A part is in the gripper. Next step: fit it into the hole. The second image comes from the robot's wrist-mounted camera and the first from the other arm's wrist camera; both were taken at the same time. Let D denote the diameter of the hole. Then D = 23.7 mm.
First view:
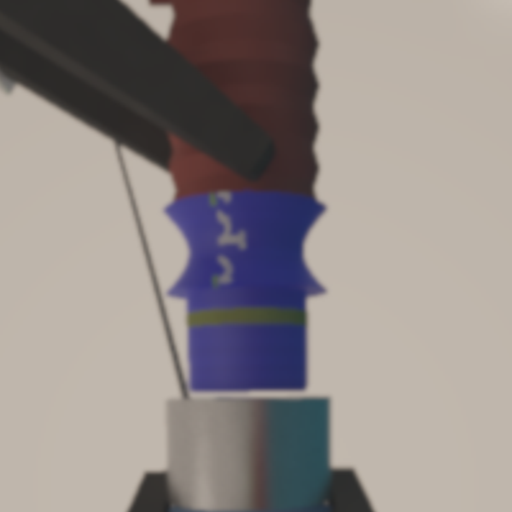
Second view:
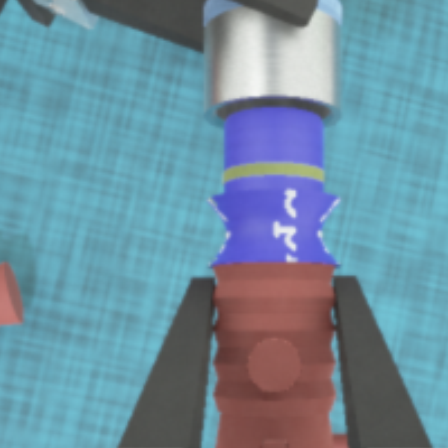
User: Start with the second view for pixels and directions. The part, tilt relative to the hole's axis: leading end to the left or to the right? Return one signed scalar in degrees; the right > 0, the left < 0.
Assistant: 0

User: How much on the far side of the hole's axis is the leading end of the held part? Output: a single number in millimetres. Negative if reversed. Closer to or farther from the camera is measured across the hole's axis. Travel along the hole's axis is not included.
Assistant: 0.1

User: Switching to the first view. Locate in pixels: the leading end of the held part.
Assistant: (248, 392)

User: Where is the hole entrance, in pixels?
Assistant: (248, 397)

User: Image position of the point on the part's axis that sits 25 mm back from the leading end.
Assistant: (245, 243)

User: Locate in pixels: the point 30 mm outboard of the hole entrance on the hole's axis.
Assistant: (244, 218)

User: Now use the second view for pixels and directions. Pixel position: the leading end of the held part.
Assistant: (273, 121)

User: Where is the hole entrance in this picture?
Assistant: (273, 117)

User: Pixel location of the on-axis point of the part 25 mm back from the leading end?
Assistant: (273, 241)

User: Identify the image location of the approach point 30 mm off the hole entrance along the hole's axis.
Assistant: (273, 261)

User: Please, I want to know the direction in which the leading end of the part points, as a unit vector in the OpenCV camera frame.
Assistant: [0.00, -1.00, 0.04]

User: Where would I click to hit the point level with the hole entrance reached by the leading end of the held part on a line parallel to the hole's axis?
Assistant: (273, 117)

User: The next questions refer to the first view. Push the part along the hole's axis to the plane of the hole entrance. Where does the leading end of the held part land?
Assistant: (248, 397)
